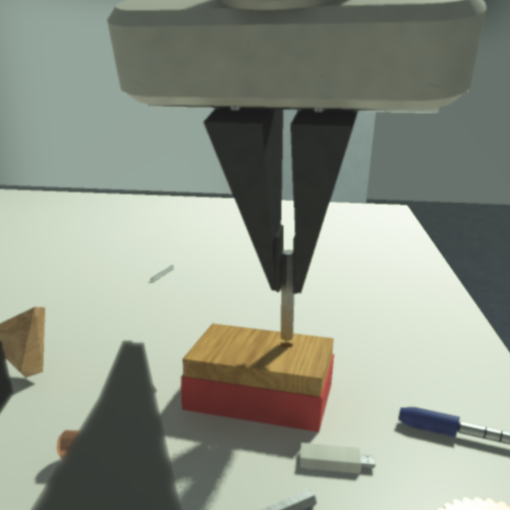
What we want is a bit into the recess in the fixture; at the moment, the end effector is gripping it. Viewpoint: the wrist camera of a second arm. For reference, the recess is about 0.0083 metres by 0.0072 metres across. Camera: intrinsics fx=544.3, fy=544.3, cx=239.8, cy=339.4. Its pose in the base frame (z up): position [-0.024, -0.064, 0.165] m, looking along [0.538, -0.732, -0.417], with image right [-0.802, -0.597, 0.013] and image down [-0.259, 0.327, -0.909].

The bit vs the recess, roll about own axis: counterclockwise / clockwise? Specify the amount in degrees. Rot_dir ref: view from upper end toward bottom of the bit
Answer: Can't tell exactly from this view: somewhere between 17 degrees clockwise and 18 degrees counterclockwise. A closer look or another angle would help.

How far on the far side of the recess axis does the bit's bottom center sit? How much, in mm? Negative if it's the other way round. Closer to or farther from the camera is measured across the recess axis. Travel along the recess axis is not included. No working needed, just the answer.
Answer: 0.8

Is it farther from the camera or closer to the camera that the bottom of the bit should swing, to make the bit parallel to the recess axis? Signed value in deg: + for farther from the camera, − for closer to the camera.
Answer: -10

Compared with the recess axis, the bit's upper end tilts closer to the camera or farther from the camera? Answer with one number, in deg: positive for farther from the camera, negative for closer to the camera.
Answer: -10

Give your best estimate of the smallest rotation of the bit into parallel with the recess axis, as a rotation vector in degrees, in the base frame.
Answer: [9, 4, 0]

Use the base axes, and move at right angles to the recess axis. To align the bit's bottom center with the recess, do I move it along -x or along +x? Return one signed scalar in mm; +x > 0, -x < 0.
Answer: -0.3

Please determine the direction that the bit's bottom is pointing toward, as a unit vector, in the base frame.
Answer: [0.07, -0.16, -0.99]

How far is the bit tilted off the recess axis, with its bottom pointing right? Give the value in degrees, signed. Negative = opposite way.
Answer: 1

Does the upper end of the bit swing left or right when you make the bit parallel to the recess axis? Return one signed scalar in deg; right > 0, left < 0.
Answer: 1

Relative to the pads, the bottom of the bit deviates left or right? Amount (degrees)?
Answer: 0 degrees

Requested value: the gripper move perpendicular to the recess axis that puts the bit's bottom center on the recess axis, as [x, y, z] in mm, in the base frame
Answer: [-0.3, 0.8, 0.0]

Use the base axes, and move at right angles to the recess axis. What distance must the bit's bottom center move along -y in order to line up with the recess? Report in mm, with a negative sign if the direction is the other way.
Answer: -0.8

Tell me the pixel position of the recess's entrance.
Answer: (286, 344)

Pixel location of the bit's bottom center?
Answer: (286, 337)

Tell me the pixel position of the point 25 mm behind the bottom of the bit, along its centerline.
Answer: (287, 300)

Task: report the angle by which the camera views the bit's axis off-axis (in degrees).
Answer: 56

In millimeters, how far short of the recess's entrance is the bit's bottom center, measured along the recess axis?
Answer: 3.9 mm

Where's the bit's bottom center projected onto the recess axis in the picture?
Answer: (286, 338)
